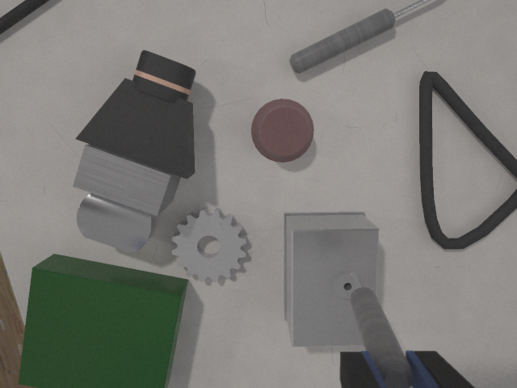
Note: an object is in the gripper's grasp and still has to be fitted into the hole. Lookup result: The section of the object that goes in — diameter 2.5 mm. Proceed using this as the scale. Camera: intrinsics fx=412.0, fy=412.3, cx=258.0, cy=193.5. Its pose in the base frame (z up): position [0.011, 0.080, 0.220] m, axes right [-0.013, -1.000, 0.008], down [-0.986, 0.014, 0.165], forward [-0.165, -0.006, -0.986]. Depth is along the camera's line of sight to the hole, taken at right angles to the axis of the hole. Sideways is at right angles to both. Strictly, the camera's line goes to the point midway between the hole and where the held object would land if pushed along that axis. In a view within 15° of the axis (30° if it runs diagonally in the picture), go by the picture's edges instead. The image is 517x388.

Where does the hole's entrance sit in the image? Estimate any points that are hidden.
(347, 286)
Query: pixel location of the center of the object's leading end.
(352, 271)
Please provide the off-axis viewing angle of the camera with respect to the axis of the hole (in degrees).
25.3
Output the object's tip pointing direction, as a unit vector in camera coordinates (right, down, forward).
[0.09, -0.16, 0.98]
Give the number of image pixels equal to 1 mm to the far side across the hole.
2.0
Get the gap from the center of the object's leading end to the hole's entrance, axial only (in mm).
0
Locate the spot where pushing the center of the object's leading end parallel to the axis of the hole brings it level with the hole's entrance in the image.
(352, 271)
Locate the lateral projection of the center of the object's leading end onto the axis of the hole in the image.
(347, 286)
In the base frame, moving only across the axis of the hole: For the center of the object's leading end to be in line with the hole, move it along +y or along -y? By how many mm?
2 mm +y
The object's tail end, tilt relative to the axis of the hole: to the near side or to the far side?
near side
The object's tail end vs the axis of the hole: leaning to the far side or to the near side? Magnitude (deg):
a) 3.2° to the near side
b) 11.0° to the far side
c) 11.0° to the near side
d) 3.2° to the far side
a
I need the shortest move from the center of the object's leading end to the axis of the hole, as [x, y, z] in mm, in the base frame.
[-7.4, 1.8, 0.0]
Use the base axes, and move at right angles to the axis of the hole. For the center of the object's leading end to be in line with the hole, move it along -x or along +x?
-x
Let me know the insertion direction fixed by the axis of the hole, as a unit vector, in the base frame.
[0.00, 0.00, -1.00]
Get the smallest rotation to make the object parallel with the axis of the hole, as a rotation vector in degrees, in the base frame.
[6, 0, 0]
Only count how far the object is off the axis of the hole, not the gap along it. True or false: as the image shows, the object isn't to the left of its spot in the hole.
True
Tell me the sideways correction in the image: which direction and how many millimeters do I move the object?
Left, 5 mm
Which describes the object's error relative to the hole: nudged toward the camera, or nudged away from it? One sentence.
It's nudged toward the camera.
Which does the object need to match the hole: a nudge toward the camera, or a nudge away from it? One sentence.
It needs a nudge away from the camera.
